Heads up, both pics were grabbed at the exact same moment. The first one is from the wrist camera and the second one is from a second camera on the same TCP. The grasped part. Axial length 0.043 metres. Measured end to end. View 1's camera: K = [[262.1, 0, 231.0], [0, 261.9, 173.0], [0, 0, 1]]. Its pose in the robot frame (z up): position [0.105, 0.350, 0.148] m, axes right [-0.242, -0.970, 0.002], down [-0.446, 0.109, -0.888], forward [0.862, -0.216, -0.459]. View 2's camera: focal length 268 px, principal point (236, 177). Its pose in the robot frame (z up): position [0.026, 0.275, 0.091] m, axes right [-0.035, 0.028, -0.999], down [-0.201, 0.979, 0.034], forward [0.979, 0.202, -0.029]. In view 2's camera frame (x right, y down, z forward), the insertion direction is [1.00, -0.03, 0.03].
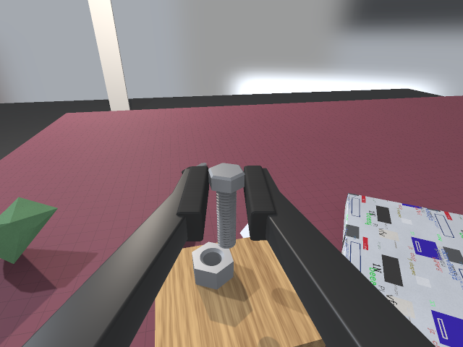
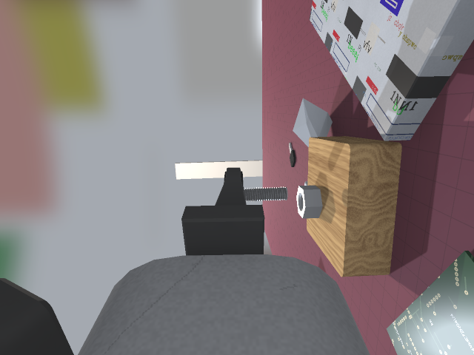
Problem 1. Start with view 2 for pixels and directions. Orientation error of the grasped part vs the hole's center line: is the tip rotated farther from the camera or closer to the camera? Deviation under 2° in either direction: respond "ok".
ok
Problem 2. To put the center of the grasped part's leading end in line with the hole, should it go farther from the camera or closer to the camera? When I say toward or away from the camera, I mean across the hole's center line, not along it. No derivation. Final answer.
farther
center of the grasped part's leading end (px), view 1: (226, 242)
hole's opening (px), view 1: (212, 256)
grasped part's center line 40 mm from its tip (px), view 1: (226, 176)
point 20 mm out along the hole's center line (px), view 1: (211, 228)
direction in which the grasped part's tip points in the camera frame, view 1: [0.00, 0.89, 0.46]
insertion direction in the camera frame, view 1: [0.00, 0.89, 0.46]
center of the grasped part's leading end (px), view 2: (286, 193)
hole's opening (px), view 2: (300, 201)
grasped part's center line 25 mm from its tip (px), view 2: (251, 194)
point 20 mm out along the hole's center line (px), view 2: (273, 202)
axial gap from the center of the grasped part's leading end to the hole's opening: 11.1 mm
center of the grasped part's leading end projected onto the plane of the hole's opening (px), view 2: (302, 192)
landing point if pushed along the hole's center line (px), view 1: (226, 258)
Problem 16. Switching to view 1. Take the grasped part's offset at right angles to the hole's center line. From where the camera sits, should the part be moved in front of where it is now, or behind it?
behind
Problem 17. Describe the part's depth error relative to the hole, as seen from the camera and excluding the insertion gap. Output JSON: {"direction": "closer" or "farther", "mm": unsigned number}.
{"direction": "closer", "mm": 1.7}
